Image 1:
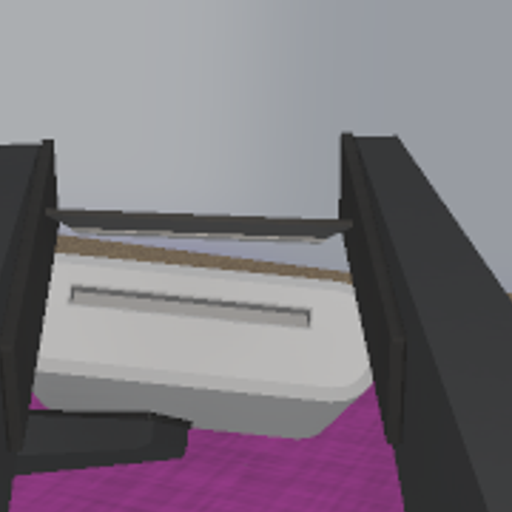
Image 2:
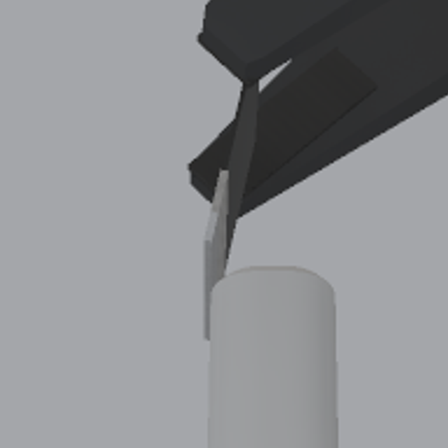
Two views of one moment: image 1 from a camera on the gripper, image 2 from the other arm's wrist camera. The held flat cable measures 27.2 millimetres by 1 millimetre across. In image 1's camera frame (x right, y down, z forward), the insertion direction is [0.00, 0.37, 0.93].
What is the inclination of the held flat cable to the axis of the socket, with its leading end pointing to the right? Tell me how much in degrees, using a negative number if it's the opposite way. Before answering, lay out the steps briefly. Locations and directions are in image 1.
Leading end at [199, 235]
30 mm back along its center line: [198, 220]
If it were straight, that would be at [204, 160]
The difference has a component of 6.1 px to the left
At about 10.84 px/mm, that's 6.1 / 10.84 = 0.6 mm
Its rear end leans asin(0.6 / 30) = 1° that way, so its leading end points to the right
So: +1

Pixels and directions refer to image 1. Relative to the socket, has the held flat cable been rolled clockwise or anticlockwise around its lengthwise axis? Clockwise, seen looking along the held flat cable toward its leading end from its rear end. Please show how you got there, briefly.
Across its leading end, its midline runs from [81, 230] to [317, 239]
Matched to the socket, that would run from [82, 223] to [317, 246]
So it's rolled about 3° anticlockwise
So: Anticlockwise

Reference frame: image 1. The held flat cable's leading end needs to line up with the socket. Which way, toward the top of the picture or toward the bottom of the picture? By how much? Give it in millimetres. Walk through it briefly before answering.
Leading end at [199, 235], socket at [189, 306]
Gap along the axis ≈ 8.6 mm
Pushed straight in, it lands at [198, 251]
Its miss has a component of 54.4 px toward the top of the picture
Scale that way ≈ 8.41 px/mm
Offset = 54.4 / 8.41 = 6.5 mm
So: 6.5 mm down

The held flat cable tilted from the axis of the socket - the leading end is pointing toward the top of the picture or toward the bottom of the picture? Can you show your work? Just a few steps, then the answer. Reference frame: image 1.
Leading end at [199, 235]
30 mm back along its center line: [198, 220]
If it were straight, that would be at [204, 160]
The difference has a component of 58.3 px toward the bottom of the picture
At about 10.54 px/mm, that's 58.3 / 10.54 = 5.5 mm
Its rear end leans asin(5.5 / 30) = 11° that way, so its leading end points toward the top of the picture
So: Up

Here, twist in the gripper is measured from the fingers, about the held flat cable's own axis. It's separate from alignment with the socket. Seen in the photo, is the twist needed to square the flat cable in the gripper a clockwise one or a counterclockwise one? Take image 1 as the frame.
It's a counterclockwise twist.

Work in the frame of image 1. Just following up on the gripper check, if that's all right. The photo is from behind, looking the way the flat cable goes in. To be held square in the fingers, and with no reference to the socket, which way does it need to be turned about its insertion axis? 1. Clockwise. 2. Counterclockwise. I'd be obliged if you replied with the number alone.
2
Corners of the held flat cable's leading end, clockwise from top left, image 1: [82, 226], [317, 235], [317, 244], [81, 234]
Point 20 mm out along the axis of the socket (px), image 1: [191, 271]
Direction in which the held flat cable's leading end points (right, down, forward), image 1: [0.02, 0.20, 0.98]
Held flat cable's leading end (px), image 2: [207, 294]
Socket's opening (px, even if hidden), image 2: [257, 352]
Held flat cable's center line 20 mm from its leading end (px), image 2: [237, 167]
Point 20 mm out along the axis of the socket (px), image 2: [257, 217]
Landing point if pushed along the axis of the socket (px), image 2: [206, 353]
